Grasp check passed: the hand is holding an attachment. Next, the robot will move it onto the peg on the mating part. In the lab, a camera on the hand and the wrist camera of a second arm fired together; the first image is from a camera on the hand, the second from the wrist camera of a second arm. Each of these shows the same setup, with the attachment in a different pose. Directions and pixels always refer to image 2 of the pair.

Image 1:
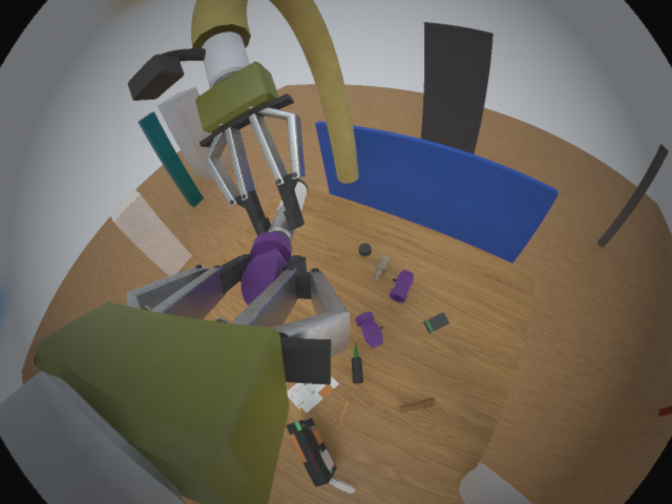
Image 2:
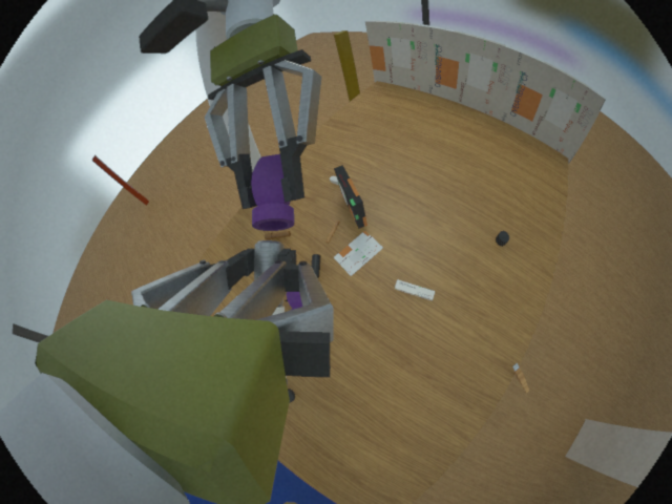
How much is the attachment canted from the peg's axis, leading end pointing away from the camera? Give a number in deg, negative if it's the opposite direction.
-4

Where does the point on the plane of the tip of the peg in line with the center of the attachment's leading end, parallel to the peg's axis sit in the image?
(272, 242)

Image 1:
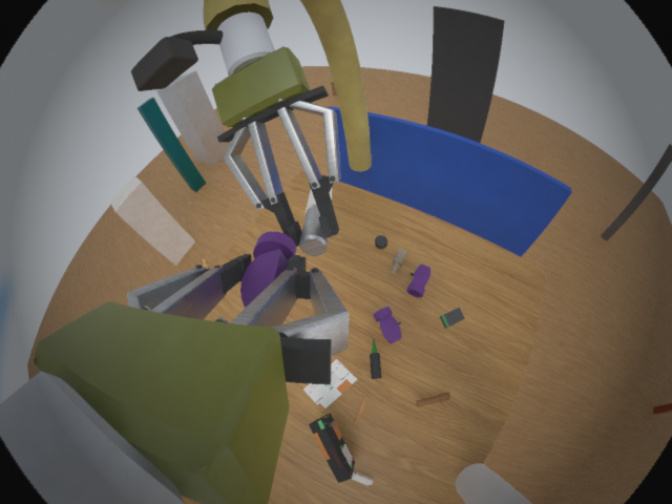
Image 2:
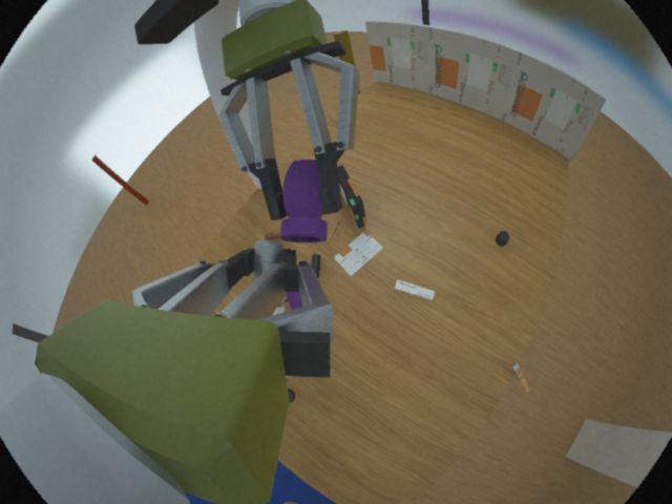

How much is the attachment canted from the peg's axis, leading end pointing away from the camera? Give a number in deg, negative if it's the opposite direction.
-1

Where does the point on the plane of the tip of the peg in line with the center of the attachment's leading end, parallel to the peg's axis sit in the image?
(303, 239)

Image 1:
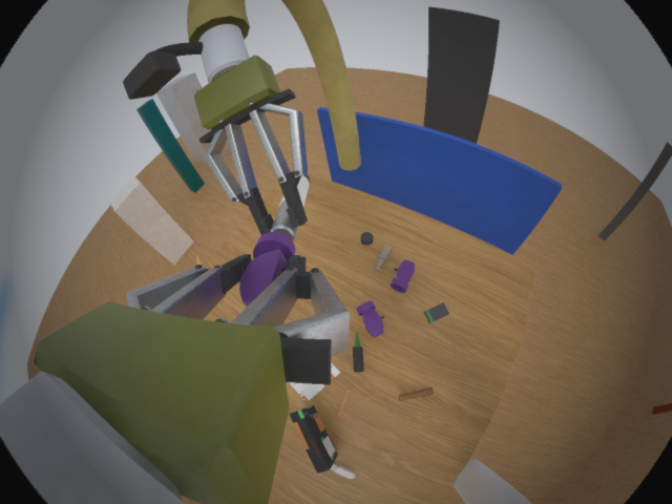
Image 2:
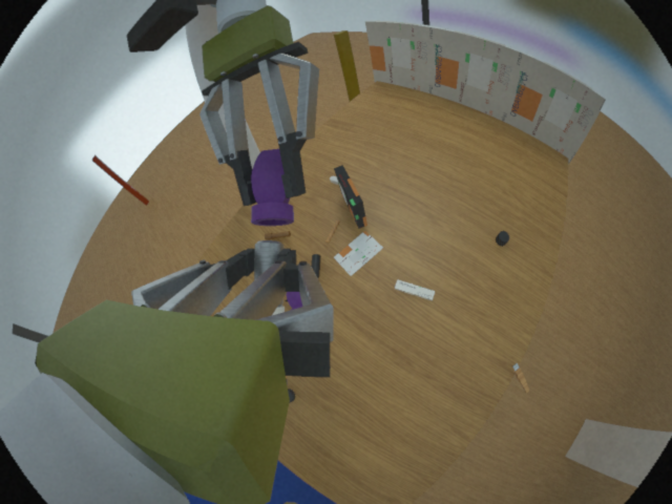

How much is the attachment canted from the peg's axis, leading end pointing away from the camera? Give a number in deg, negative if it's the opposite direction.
3

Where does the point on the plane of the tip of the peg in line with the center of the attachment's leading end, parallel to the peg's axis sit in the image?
(271, 242)

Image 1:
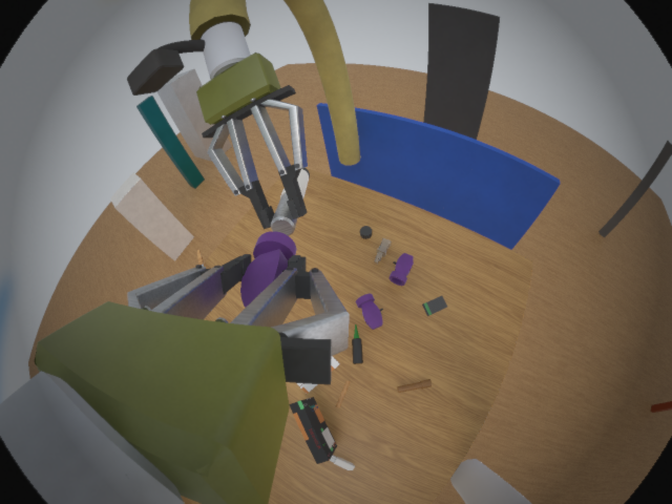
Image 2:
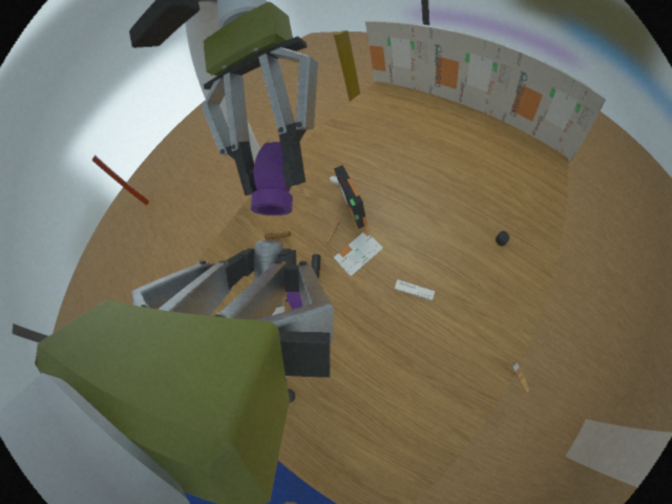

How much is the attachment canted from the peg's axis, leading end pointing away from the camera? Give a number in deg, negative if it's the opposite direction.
0

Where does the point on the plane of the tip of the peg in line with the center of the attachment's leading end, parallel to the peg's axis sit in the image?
(269, 242)

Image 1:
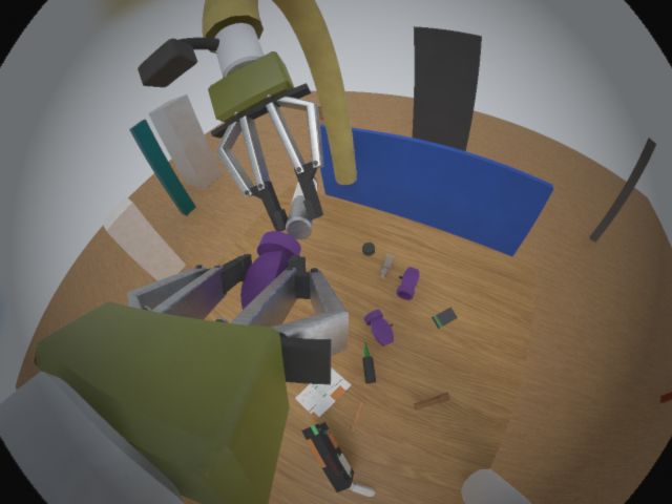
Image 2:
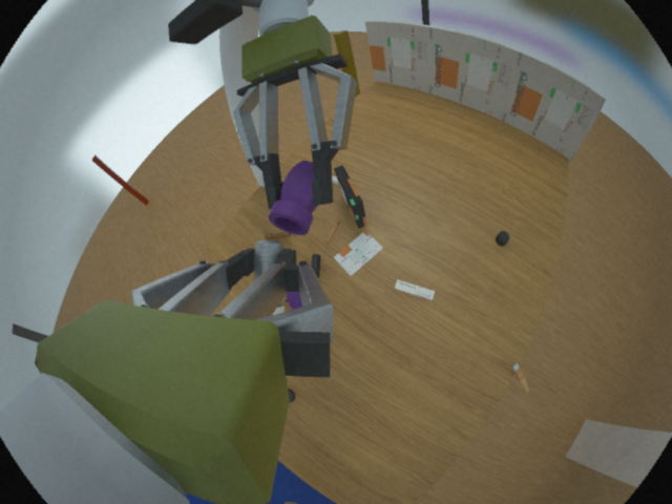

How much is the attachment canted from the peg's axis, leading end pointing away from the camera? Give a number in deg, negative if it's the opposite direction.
-8

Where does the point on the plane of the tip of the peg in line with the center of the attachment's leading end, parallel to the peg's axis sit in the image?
(287, 242)
